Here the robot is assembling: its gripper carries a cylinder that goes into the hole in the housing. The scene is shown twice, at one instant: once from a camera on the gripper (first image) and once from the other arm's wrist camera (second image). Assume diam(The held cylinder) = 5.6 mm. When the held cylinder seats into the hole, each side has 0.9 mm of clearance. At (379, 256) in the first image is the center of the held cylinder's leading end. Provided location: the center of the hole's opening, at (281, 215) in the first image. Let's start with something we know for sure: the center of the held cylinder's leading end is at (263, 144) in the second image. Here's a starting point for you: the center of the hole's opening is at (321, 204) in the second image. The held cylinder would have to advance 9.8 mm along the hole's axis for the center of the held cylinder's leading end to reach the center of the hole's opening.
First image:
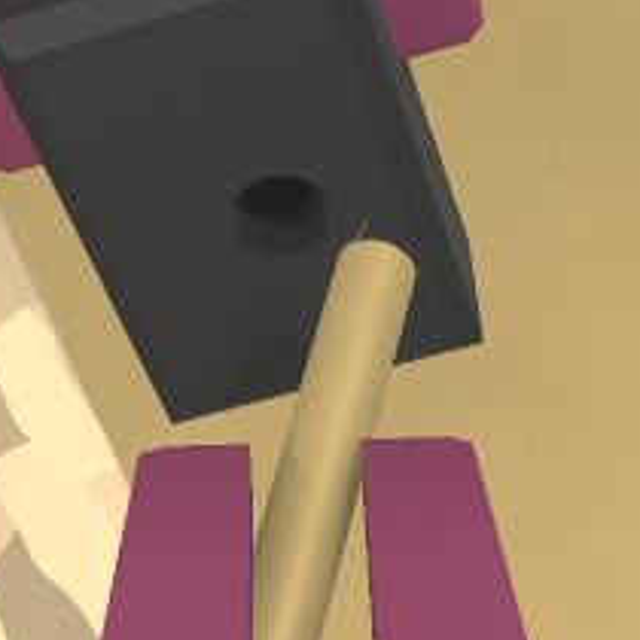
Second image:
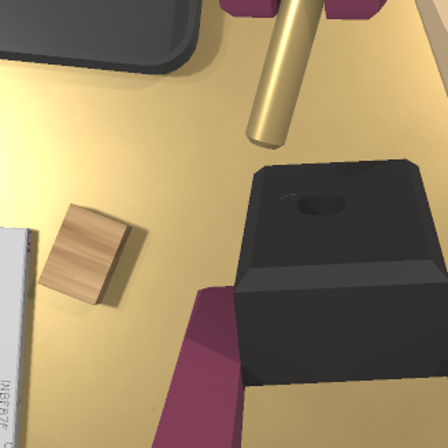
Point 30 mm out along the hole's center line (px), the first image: (290, 491)
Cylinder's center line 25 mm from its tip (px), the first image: (296, 558)
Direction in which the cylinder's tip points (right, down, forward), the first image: [0.22, -0.80, 0.56]
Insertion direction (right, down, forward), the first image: [-0.05, -0.64, 0.76]
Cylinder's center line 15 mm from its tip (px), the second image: (292, 37)
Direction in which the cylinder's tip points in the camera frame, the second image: [-0.28, 0.93, 0.24]
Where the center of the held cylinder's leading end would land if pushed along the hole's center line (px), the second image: (268, 210)
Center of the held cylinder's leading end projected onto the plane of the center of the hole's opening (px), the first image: (372, 177)
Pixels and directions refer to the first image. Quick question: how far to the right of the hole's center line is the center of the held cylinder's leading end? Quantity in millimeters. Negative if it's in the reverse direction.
7.0
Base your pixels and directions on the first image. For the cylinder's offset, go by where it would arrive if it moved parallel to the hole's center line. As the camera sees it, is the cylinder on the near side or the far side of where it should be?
the near side
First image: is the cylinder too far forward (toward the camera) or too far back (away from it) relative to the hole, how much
too far forward, 3.0 mm
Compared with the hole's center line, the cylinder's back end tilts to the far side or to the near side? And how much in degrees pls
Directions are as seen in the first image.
Far side, 14°
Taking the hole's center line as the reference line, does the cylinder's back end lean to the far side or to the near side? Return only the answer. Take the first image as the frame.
Far side
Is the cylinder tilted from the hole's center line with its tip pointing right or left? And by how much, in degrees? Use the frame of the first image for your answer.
Right, 16°
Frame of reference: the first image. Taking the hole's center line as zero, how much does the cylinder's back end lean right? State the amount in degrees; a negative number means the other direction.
-16
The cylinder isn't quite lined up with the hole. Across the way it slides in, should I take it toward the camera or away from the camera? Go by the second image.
away
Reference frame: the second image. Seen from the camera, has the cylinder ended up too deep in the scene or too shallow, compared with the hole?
Too shallow
